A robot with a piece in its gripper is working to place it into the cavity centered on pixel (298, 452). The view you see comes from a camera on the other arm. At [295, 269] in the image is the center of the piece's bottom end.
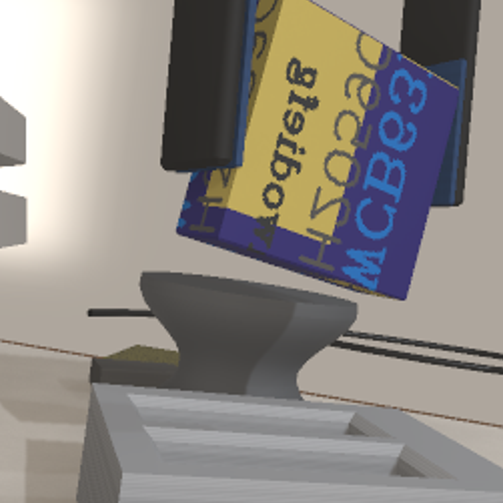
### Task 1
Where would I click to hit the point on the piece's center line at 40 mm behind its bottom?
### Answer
[349, 68]

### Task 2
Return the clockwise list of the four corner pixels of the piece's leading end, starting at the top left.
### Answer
[178, 234], [218, 240], [402, 300], [356, 292]

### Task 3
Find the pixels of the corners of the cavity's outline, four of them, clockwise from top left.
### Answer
[155, 429], [399, 446], [442, 475], [171, 459]

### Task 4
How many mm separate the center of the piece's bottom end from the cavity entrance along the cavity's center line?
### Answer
31 mm

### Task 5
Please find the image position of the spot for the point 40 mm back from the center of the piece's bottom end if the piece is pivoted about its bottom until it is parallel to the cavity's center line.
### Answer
[327, 57]

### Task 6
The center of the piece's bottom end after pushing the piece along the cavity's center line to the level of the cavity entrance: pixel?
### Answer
[271, 429]

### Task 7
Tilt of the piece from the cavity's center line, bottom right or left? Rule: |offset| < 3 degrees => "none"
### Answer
left

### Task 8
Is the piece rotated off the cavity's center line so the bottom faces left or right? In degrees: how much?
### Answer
left, 6.3 degrees

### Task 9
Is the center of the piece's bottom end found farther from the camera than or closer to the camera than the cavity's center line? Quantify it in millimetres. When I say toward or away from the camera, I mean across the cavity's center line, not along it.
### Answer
farther, 14 mm

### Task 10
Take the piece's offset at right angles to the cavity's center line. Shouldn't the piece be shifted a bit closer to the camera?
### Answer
Yes

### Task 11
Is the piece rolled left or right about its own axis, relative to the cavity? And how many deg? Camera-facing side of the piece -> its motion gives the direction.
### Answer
right, 18.2 degrees

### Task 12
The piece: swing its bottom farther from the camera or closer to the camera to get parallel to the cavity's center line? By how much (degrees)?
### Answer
farther, 6.3 degrees

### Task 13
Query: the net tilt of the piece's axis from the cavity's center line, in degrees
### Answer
8.9 degrees
